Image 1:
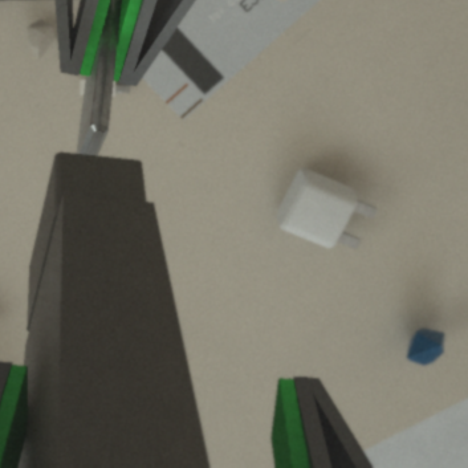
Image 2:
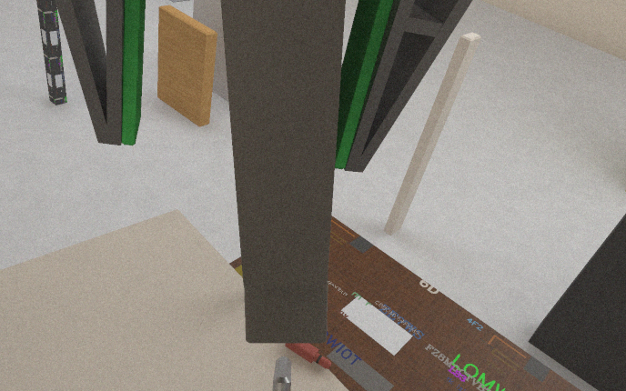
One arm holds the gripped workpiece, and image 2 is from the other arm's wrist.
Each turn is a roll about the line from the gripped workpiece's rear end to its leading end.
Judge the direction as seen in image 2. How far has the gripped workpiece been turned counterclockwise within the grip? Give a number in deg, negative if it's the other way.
-12
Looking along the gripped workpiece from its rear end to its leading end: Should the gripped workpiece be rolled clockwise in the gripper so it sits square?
No
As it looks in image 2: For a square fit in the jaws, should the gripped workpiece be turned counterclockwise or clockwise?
Counterclockwise
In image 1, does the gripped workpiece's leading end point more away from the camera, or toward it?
Away
